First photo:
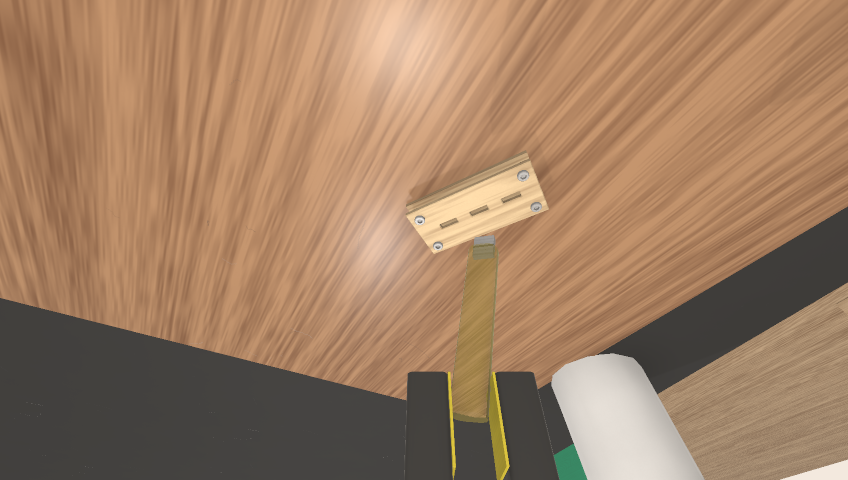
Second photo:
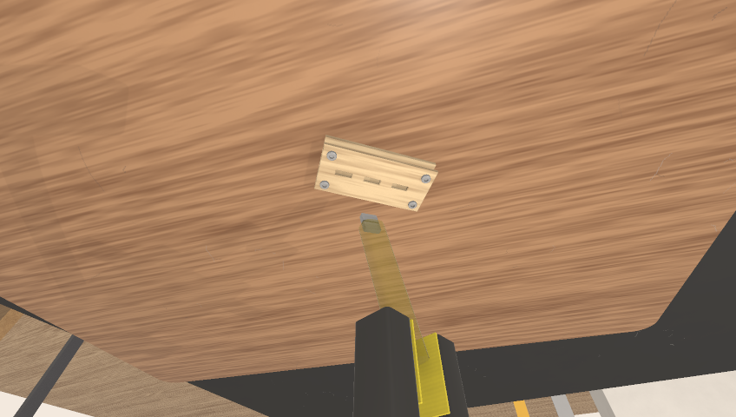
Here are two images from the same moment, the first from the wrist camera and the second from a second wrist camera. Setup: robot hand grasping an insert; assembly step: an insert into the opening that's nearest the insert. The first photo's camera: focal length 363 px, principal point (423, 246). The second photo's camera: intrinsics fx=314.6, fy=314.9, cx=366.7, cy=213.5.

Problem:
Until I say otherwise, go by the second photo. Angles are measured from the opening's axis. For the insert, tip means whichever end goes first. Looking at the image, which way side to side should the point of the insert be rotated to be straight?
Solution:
Right
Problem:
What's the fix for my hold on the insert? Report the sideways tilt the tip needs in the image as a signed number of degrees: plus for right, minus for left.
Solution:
12°
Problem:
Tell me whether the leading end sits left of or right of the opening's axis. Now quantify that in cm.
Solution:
0.3 cm left
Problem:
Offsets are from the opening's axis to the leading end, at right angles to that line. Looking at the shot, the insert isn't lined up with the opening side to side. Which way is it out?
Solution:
Left
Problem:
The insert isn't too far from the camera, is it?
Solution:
Yes, it is.
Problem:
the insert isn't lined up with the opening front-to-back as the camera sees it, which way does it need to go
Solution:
forward, toward the camera
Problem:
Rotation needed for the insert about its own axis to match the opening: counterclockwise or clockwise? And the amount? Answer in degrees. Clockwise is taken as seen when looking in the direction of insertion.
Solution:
8° counterclockwise
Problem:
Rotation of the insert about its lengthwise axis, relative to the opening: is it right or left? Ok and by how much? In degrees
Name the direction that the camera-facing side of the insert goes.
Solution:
8° right
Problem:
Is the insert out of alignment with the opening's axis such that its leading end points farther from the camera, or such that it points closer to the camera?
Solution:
Closer
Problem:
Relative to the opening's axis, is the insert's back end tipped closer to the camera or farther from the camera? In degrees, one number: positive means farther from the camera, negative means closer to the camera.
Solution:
3
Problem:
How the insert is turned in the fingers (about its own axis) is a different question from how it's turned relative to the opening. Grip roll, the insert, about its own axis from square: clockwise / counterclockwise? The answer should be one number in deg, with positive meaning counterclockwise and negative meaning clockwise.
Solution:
21
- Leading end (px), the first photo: (485, 238)
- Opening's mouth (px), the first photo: (479, 211)
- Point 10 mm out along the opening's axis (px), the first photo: (481, 223)
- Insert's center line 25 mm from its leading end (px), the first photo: (480, 283)
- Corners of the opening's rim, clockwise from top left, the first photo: (469, 212), (486, 205), (489, 209), (472, 216)
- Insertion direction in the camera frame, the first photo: [0.00, -0.68, 0.73]
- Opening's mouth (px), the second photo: (372, 181)
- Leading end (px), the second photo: (367, 215)
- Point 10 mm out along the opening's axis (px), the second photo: (372, 191)
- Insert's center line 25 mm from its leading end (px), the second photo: (378, 252)
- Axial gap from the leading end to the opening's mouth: 2.6 cm
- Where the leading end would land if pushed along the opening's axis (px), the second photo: (367, 186)
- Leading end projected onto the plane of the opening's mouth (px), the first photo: (478, 204)
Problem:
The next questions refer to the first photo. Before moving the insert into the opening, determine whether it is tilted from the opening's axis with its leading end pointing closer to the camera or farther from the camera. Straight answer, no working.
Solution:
Closer
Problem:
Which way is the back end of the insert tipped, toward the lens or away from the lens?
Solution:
Away from the lens
